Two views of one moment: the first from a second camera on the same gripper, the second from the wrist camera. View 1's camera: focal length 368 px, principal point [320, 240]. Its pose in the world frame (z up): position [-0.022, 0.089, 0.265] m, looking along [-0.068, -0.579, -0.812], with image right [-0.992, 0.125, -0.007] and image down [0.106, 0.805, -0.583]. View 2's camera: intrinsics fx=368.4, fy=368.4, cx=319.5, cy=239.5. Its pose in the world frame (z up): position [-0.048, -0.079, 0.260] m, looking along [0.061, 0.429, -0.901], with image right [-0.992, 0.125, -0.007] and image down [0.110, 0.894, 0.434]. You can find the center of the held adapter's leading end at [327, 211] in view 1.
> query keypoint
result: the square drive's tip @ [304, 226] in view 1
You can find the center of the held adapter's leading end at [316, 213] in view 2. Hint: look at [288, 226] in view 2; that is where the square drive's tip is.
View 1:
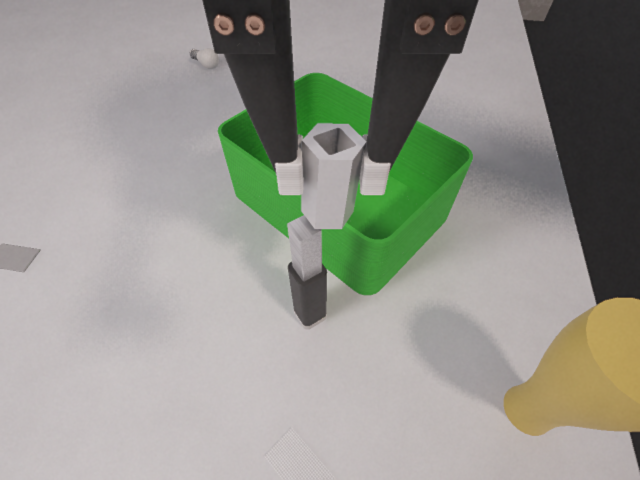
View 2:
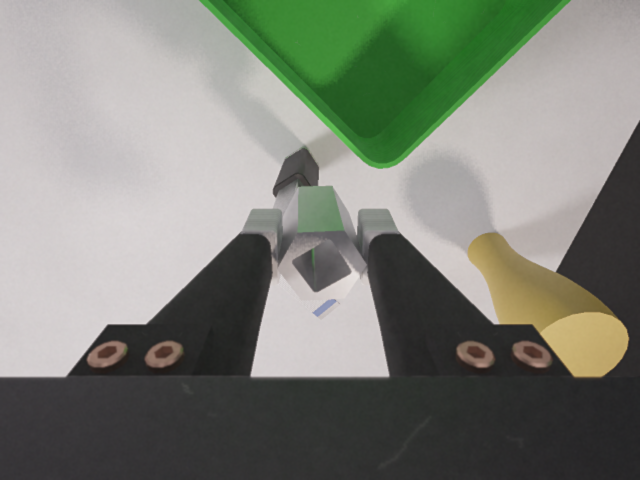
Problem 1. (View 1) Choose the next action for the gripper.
Swing the held adapter's tail end 3° left, pivoting on its leading end. Move the held adapter 11 mm left and 7 mm to the near side. Then slide it straight on.
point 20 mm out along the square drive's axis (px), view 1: [302, 199]
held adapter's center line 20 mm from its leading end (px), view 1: [330, 182]
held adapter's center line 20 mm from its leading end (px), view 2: [318, 234]
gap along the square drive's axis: 3 mm
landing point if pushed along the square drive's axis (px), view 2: [316, 210]
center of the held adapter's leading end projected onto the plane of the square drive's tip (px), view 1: [327, 215]

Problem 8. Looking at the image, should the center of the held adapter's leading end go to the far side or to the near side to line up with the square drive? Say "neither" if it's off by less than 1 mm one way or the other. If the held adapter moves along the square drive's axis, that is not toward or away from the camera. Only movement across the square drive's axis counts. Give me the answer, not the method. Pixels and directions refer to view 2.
far side
